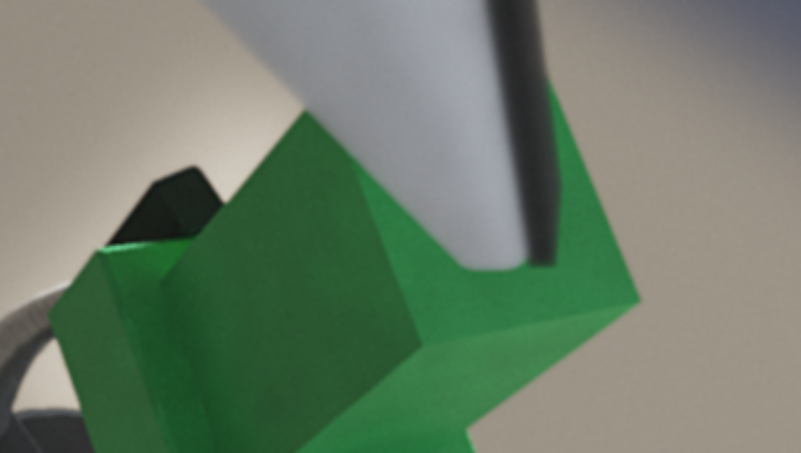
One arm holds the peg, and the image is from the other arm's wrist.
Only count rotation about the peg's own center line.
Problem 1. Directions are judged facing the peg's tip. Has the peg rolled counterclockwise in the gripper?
no
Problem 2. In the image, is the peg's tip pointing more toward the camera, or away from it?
toward
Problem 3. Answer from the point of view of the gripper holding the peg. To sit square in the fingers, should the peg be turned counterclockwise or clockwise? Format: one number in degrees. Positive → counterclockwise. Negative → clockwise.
-16.0
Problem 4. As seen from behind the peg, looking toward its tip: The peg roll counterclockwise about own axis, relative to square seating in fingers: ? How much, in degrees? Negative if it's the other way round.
16.0
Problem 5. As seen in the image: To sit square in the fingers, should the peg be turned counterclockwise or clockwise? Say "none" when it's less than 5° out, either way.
counterclockwise
